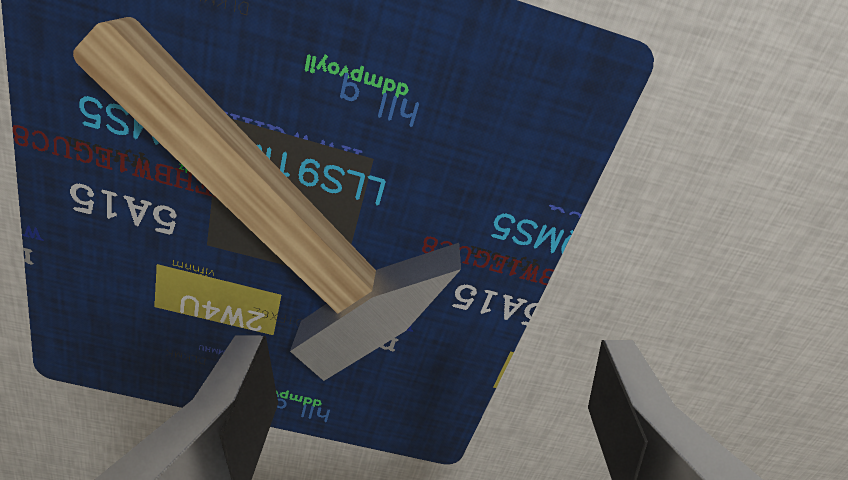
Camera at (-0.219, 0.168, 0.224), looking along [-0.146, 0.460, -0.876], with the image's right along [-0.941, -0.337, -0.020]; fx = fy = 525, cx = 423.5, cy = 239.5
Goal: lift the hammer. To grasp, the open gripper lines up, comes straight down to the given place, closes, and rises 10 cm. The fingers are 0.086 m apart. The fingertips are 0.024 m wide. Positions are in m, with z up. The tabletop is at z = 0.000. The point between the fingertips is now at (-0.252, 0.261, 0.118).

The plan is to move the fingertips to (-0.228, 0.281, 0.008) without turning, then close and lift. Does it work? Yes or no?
No

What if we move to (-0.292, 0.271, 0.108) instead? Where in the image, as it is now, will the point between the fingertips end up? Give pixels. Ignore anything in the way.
(541, 407)
